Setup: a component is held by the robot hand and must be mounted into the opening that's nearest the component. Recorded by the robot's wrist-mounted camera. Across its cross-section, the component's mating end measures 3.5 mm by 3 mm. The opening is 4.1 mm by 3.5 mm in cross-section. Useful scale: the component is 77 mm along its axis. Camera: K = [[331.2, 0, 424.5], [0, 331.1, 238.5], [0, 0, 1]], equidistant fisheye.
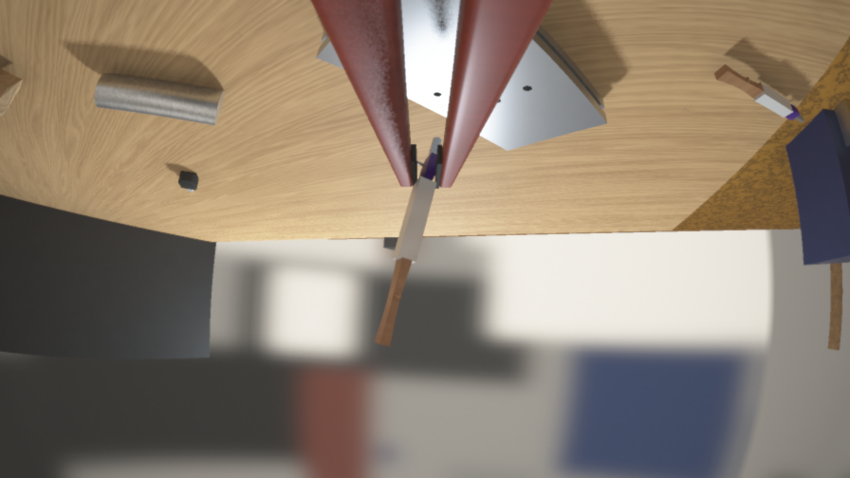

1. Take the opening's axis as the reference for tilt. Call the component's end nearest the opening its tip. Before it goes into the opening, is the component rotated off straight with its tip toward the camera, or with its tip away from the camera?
It's rotated with its tip away from the camera.

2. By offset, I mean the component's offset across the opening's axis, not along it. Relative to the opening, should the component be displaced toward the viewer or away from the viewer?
Toward the viewer

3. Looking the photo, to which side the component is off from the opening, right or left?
Right

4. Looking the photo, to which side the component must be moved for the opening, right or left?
Left

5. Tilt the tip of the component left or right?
Left
